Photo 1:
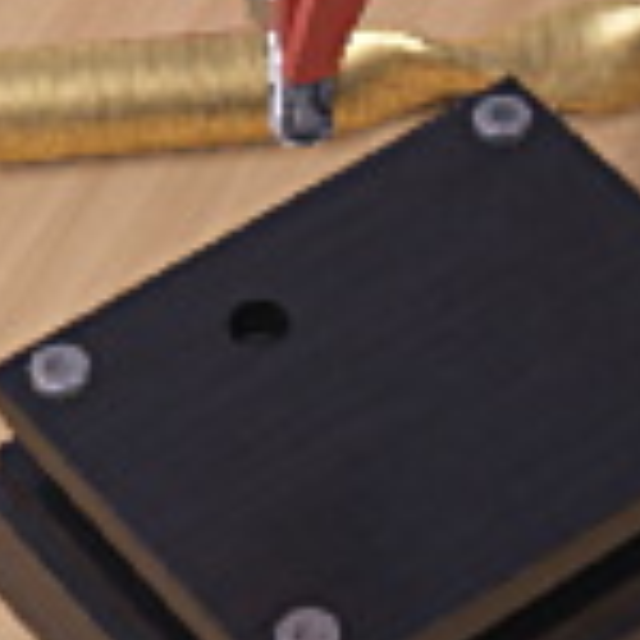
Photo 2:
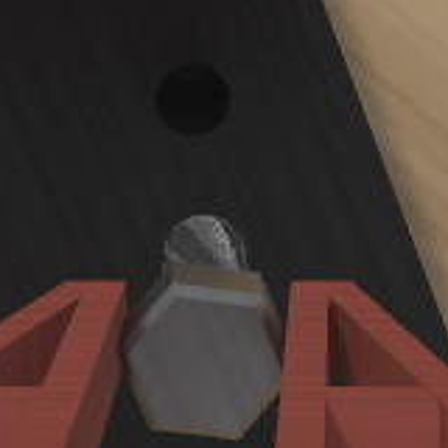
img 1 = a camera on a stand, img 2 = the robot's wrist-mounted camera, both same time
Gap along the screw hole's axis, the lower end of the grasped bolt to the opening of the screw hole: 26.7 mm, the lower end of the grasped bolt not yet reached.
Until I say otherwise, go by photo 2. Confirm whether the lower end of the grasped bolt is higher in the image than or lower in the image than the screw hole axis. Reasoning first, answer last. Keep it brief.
Leading end at (204, 252), screw hole at (192, 99)
Gap along the axis ≈ 26.7 mm
Pushed straight in, it lands at (191, 154)
Its miss has a component of 55.2 px toward the bottom of the picture
Scale that way ≈ 11.4 px/mm
Offset = 55.2 / 11.4 = 4.8 mm
So: Lower

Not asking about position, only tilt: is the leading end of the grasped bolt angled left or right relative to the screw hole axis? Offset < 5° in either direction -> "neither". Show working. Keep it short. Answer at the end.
Leading end at (204, 252)
20 mm back along its center line: (205, 350)
If it were straight, that would be at (218, 355)
The difference has a component of 12.6 px left
At about 16.47 px/mm, that's 12.6 / 16.47 = 0.8 mm
Its back end leans asin(0.8 / 20) = 2° that way, so its leading end points right
So: neither

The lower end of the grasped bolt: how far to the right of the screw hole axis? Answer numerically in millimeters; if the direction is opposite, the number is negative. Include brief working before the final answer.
Leading end at (204, 252), screw hole at (192, 99)
Gap along the axis ≈ 26.7 mm
Pushed straight in, it lands at (191, 154)
Its miss has a component of 3.0 px left
Scale that way ≈ 11.79 px/mm
Offset = 3.0 / 11.79 = 0.3 mm
So: -0.3
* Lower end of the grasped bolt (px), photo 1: (302, 124)
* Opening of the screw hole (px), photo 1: (259, 323)
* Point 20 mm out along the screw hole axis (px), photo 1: (252, 183)
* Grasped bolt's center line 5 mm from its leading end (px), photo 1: (300, 88)
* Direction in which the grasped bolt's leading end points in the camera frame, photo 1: [0.02, 0.63, 0.77]
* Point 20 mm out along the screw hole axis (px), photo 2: (202, 162)
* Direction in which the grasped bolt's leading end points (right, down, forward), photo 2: [-0.08, -0.27, 0.96]
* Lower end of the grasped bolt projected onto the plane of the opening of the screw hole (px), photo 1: (307, 314)

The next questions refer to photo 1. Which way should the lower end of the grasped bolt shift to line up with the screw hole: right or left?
Left

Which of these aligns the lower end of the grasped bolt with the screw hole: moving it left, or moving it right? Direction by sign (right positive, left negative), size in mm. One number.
-4.8
